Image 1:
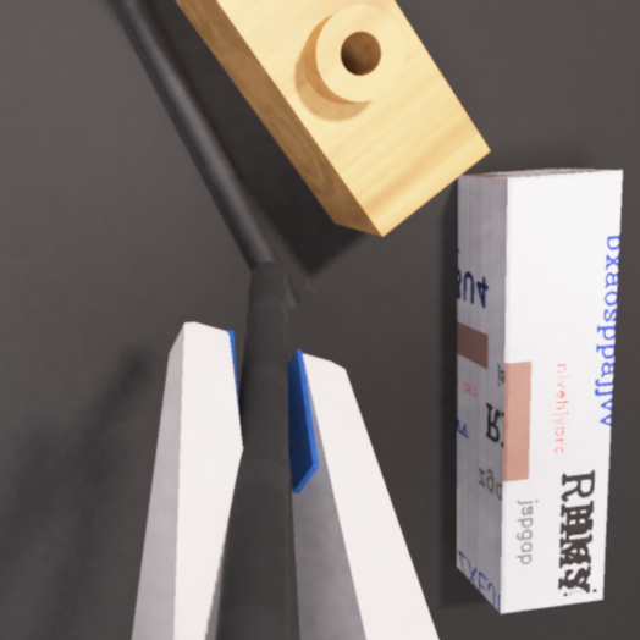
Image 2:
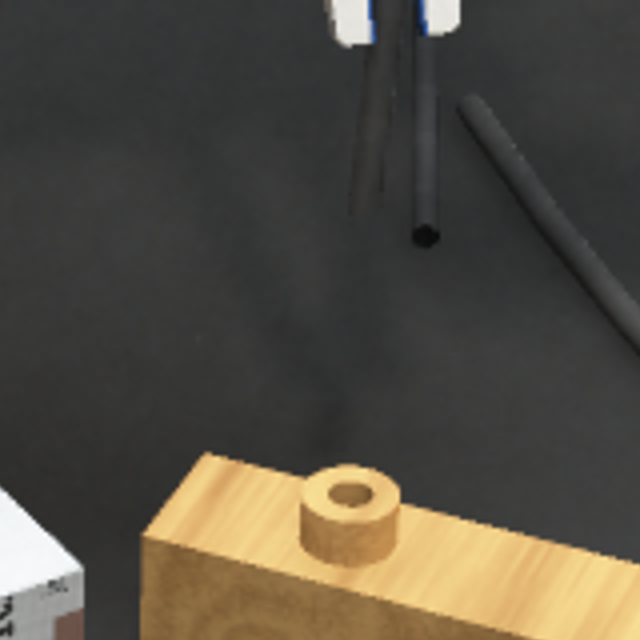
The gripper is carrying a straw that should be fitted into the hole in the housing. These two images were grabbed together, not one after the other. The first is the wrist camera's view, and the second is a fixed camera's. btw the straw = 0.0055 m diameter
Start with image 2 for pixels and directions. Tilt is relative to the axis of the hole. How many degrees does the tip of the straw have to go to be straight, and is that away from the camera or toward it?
19°, away from the camera
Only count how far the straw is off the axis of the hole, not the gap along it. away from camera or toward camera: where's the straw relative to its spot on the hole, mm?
away from camera, 41.3 mm
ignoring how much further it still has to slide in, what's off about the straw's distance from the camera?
it's too far
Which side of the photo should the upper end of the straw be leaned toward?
The left.
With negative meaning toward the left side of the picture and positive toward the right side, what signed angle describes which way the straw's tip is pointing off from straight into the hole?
-3°
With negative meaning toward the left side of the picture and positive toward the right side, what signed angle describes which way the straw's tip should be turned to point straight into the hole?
+3°
